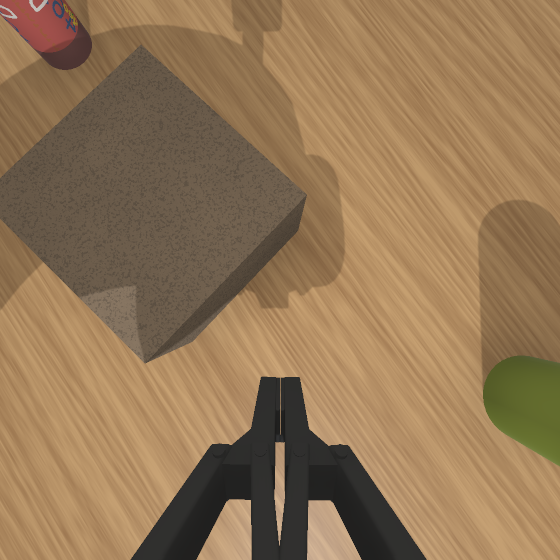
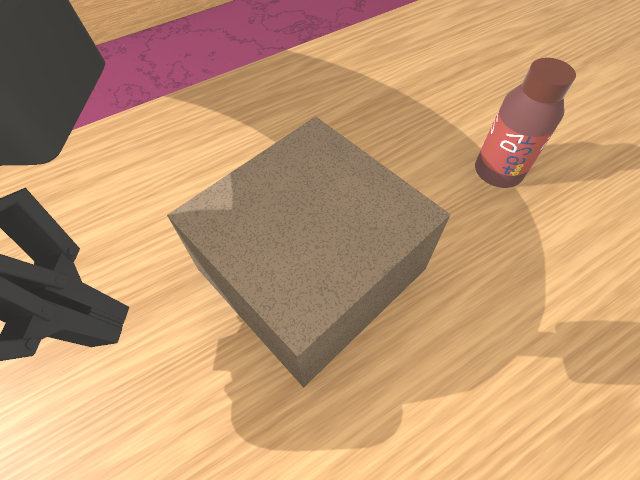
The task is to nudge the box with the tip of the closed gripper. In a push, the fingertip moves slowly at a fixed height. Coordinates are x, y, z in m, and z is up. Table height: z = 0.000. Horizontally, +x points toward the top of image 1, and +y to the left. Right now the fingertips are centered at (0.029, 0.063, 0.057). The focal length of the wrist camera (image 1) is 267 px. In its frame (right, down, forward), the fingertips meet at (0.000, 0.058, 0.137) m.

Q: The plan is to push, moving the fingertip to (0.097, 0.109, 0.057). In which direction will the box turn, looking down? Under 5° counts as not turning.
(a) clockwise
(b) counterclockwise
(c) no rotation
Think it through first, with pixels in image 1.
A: The push goes from (280, 393) to (193, 262).
In image 1, it goes mostly up.
The center of mass is at (170, 217). Projected to the push's height, it's at (153, 204).
The push's line passes through the center of mass.
Pushing up, through the center of mass, slides it with almost no turn.
Answer: c

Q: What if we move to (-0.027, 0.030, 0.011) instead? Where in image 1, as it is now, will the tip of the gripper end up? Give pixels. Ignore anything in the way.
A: (329, 456)
